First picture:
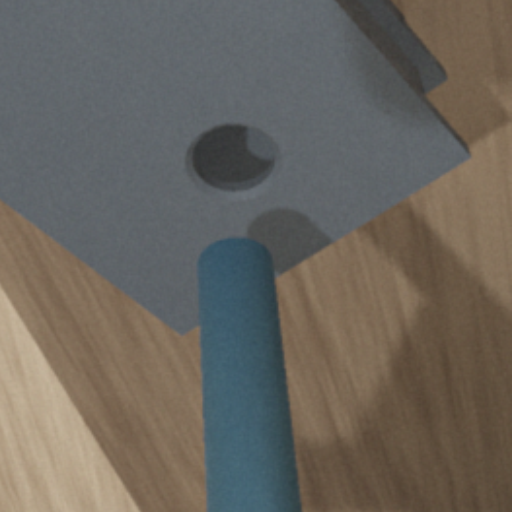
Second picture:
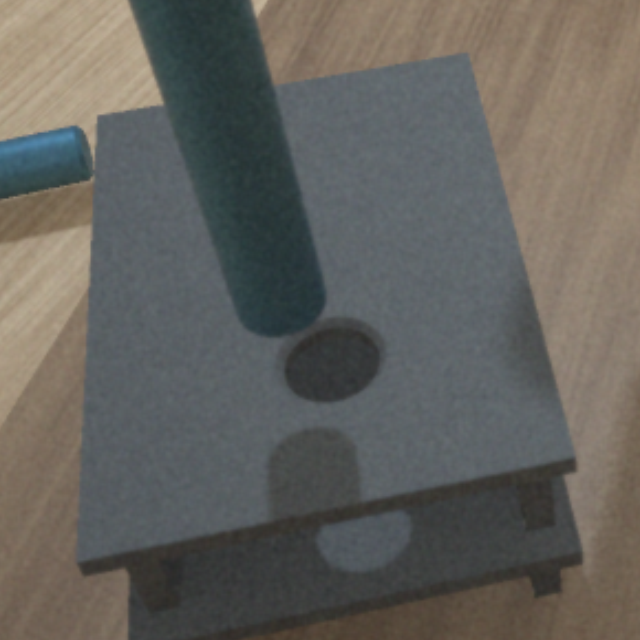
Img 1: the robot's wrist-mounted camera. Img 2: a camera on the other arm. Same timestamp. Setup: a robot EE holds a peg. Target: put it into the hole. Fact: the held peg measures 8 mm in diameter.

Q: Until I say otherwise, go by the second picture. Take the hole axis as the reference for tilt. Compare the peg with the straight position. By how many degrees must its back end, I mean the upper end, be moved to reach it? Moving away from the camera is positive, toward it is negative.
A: +3.6°
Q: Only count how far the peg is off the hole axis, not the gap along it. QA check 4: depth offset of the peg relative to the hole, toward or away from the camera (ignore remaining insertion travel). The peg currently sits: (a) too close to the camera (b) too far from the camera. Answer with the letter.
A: a
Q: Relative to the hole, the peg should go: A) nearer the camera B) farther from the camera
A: B
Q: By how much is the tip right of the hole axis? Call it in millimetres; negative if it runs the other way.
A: -3
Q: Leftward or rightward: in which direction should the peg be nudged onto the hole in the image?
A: Rightward
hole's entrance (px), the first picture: x=233, y=163
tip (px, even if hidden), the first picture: x=234, y=260
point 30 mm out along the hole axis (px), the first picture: x=236, y=365
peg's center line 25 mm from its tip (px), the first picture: x=250, y=461
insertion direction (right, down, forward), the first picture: [-0.03, -0.68, 0.73]
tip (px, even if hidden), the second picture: x=282, y=305
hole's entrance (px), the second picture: x=330, y=359
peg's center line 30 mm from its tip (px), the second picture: x=206, y=50
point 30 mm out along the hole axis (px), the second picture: x=267, y=125
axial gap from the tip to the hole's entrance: 12 mm
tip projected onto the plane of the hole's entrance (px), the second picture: x=307, y=387
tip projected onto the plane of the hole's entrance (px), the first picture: x=233, y=190
